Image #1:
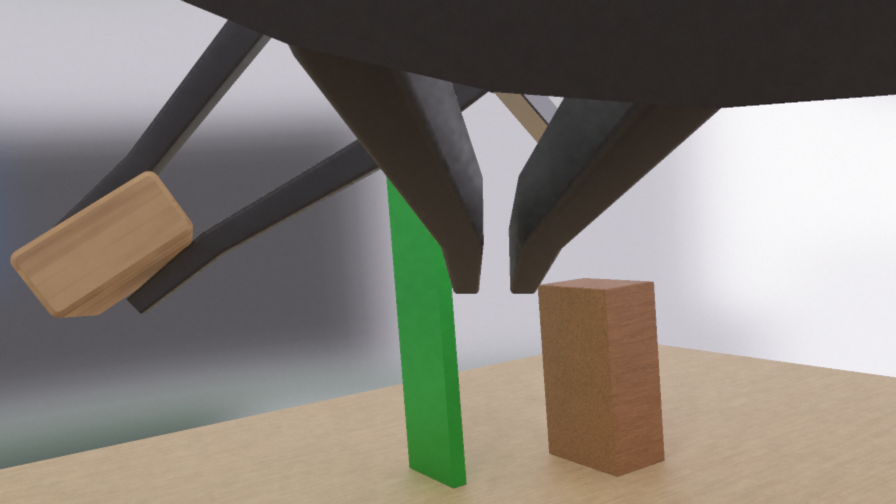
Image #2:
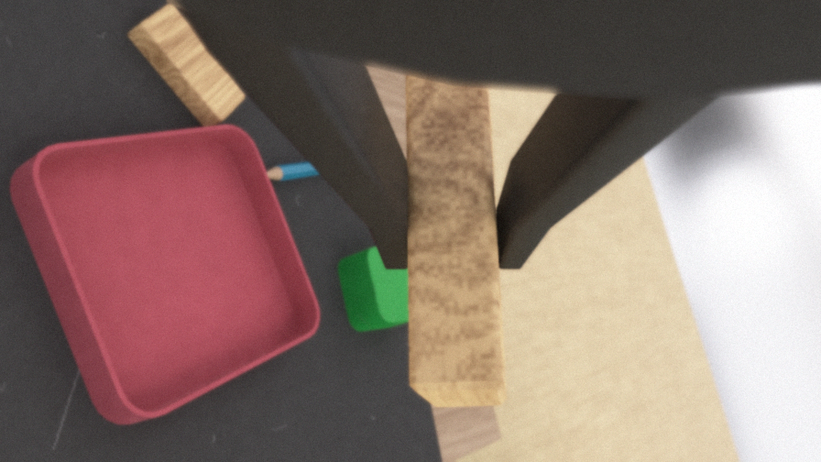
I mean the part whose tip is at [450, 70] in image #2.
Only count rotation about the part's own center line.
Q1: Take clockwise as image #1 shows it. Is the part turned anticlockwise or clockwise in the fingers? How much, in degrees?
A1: clockwise, 8°
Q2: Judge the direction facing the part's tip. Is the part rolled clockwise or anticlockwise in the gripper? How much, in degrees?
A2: clockwise, 8°
